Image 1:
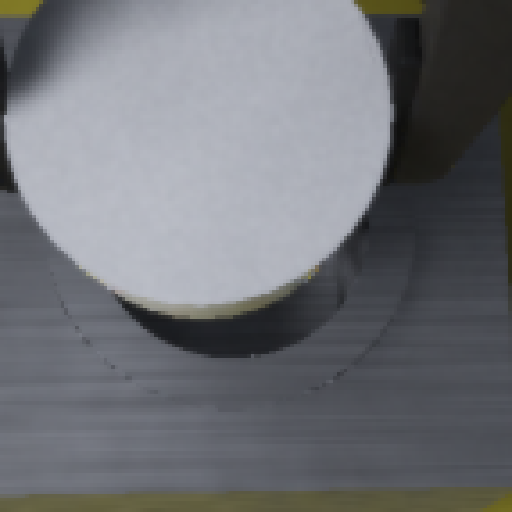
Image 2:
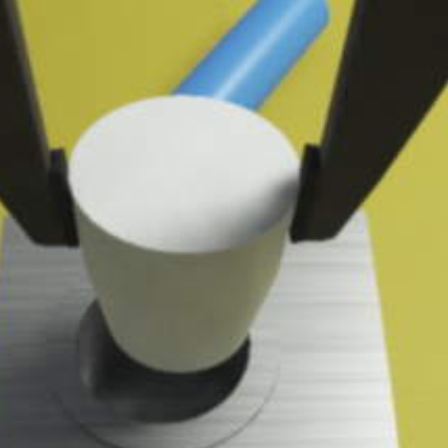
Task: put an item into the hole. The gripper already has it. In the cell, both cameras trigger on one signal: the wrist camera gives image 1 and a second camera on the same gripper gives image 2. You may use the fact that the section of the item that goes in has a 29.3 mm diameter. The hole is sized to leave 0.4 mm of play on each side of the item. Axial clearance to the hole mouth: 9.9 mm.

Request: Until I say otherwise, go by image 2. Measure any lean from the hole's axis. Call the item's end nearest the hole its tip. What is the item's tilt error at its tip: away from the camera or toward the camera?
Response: The tip is off by 8° toward the camera.

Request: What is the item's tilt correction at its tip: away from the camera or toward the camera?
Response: The tip needs 8° away from the camera.

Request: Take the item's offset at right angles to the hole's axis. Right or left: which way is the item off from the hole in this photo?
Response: It's off to the right.

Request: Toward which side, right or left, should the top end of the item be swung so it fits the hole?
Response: left

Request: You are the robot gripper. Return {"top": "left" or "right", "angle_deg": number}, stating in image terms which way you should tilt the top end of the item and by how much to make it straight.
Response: {"top": "left", "angle_deg": 2}
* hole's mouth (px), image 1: (230, 224)
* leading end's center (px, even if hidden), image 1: (205, 194)
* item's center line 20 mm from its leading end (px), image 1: (201, 147)
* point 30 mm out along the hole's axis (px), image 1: (240, 116)
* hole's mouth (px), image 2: (162, 343)
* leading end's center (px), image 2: (179, 312)
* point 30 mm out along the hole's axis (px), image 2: (158, 240)
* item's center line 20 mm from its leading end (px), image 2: (182, 225)
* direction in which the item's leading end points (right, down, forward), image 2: [-0.05, 0.56, 0.83]
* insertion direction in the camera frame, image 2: [-0.03, 0.44, 0.90]
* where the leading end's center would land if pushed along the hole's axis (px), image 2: (179, 342)
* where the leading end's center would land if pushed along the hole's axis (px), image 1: (204, 225)
